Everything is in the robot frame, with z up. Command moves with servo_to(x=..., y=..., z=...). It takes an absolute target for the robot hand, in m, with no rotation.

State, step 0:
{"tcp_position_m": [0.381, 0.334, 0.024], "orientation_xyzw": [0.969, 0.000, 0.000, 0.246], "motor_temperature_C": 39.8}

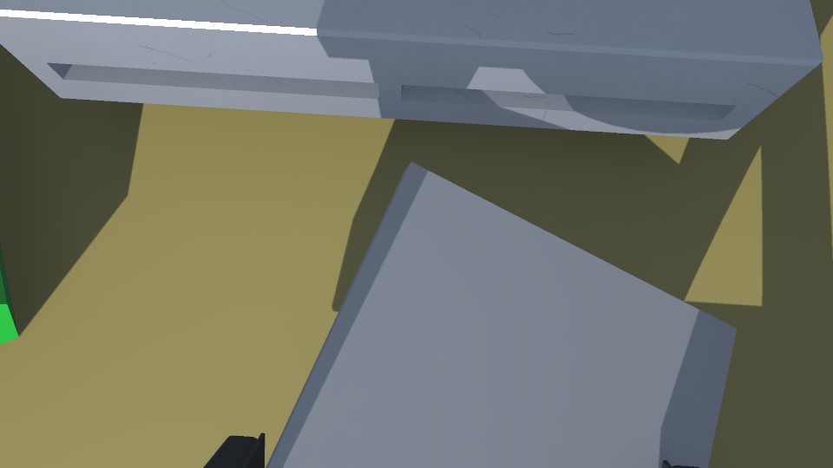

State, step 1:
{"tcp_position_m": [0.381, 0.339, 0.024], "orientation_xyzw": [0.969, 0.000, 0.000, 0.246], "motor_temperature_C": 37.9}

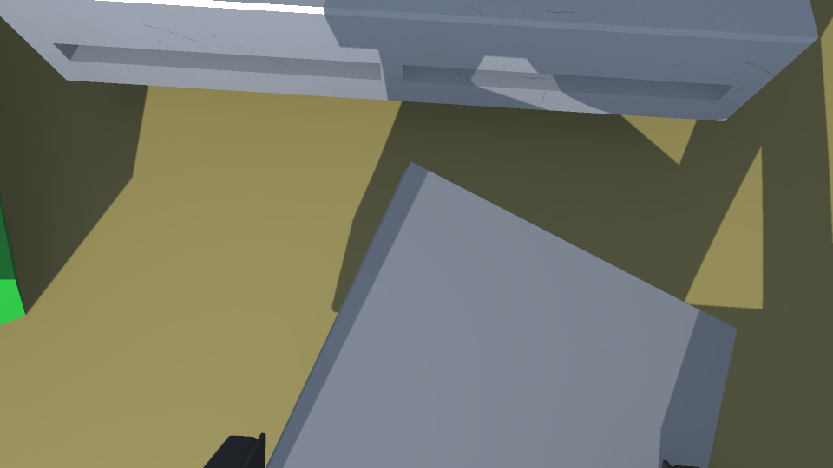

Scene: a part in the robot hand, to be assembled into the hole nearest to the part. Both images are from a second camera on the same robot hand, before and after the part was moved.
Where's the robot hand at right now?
[0.381, 0.339, 0.024]
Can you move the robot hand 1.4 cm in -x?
servo_to(x=0.367, y=0.339, z=0.024)
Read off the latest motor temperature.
37.9 C
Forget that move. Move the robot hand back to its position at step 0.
servo_to(x=0.381, y=0.334, z=0.024)
